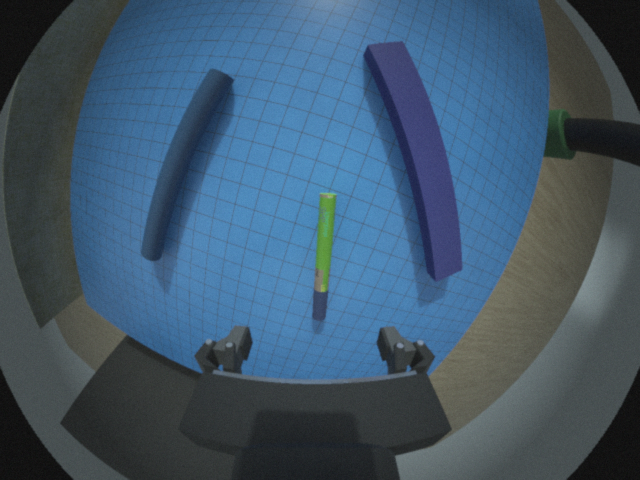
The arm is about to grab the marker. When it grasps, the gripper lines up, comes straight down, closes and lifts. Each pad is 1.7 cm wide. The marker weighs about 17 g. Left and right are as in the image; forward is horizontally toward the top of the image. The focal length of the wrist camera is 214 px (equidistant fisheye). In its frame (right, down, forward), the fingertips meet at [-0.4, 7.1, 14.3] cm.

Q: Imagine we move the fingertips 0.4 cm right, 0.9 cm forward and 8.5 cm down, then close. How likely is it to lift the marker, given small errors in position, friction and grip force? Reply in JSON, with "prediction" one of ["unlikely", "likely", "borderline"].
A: {"prediction": "borderline"}
